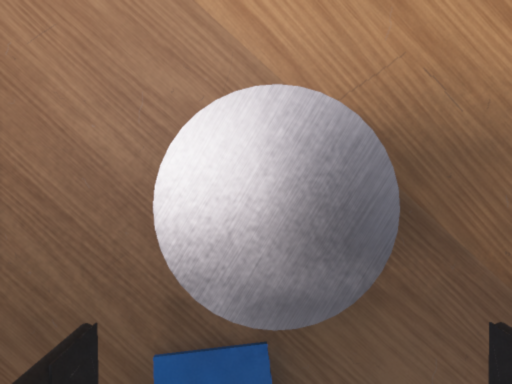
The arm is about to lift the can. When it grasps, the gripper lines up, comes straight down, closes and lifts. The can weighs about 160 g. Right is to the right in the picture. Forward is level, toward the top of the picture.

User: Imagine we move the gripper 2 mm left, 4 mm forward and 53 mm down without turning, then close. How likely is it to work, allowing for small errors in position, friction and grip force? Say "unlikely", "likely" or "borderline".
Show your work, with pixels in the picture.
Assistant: Open fingertips: (138, 294) and (423, 293)
Their height above the table: 17 mm
Way in: clear.
The fingers overlap it by 18 mm from their tips.
They meet a corner or a slope.
That's too steep for friction to hold.
Answer: unlikely

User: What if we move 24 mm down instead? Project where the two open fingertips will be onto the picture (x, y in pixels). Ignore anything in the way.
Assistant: (122, 328) and (455, 328)

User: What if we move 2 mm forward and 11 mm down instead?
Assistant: (109, 335) and (472, 334)
